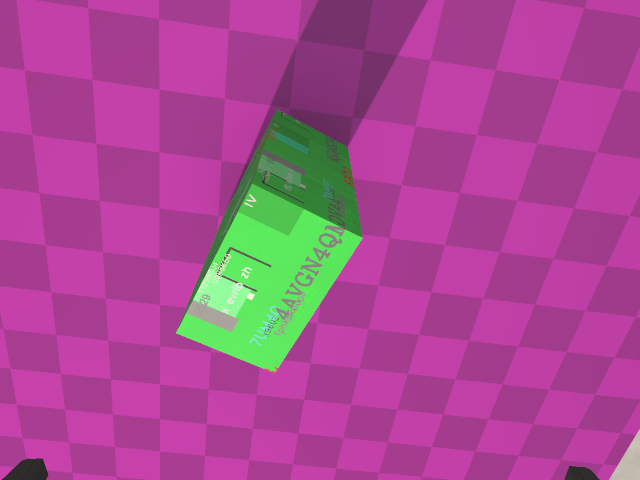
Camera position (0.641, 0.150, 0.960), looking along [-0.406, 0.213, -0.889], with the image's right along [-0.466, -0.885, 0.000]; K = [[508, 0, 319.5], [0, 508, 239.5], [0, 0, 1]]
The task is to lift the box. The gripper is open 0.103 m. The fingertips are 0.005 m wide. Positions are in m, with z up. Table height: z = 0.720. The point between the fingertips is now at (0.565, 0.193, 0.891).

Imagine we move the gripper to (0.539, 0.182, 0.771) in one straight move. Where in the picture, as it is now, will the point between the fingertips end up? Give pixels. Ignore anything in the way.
(365, 256)

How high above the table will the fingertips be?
0.051 m

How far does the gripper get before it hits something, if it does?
About 0.076 m

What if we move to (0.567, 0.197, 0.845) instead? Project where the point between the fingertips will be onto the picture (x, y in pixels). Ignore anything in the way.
(296, 327)
